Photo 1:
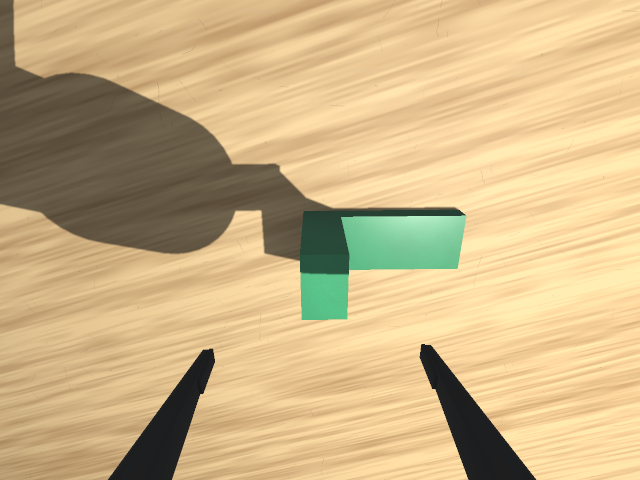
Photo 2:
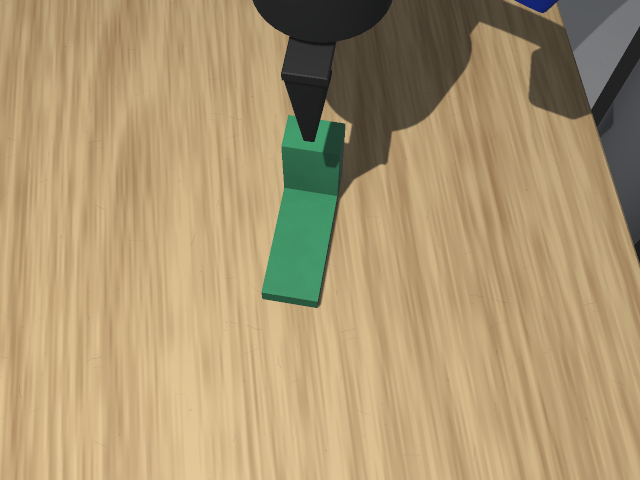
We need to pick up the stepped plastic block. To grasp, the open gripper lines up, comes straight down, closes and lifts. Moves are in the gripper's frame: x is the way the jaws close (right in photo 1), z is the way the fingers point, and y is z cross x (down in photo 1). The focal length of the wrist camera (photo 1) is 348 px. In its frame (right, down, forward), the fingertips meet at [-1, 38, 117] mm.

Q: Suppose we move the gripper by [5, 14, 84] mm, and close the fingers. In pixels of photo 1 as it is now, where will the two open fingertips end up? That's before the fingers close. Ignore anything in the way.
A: [264, 272] and [384, 270]

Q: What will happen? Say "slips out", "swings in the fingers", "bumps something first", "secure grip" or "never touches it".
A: secure grip

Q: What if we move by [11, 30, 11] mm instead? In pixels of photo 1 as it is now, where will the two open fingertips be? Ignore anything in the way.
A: [258, 395] and [431, 391]

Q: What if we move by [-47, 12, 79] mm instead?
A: [169, 274] and [294, 272]

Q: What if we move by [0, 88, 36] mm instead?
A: [253, 439] and [384, 436]

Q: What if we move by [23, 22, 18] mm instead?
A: [288, 365] and [457, 362]
